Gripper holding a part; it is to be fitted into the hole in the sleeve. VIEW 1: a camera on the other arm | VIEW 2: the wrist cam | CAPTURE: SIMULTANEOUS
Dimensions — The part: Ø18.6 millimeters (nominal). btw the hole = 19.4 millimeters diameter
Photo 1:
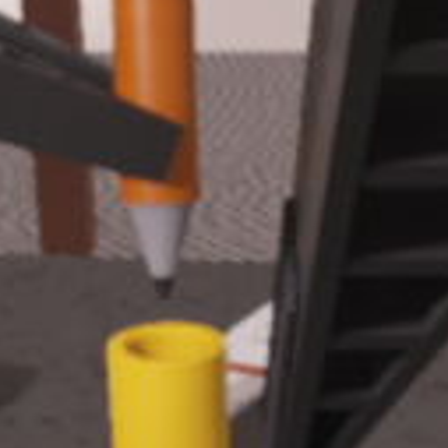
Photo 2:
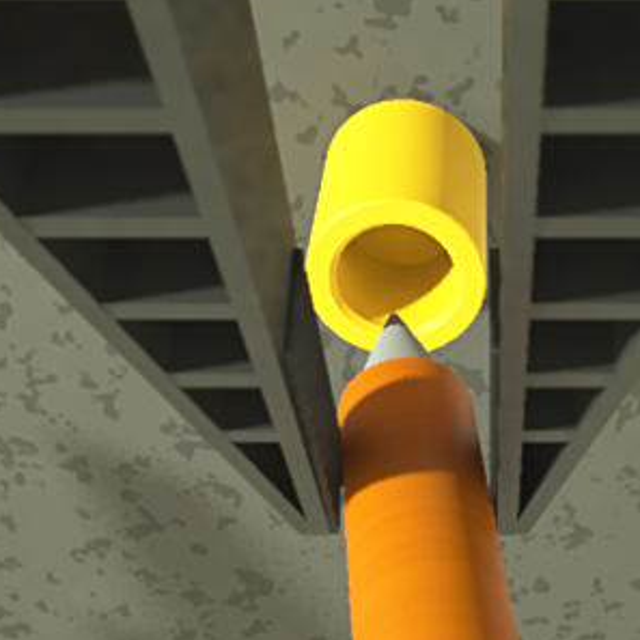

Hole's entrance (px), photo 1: (166, 342)
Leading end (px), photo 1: (164, 299)
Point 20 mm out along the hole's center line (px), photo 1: (163, 262)
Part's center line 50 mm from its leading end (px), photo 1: (155, 80)
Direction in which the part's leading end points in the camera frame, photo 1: [0.03, 0.95, 0.32]
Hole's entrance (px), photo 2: (396, 281)
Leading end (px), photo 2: (393, 318)
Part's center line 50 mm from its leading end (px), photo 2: (422, 541)
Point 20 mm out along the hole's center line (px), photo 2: (389, 353)
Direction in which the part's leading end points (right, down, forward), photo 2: [-0.12, -0.65, 0.75]
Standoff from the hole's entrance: 10.9 mm
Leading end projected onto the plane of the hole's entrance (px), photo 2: (397, 280)
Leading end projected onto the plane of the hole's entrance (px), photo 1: (166, 342)
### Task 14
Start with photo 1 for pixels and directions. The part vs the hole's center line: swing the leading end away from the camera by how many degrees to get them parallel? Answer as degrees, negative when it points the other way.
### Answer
7
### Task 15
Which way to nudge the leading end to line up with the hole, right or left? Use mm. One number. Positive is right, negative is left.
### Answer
0.1
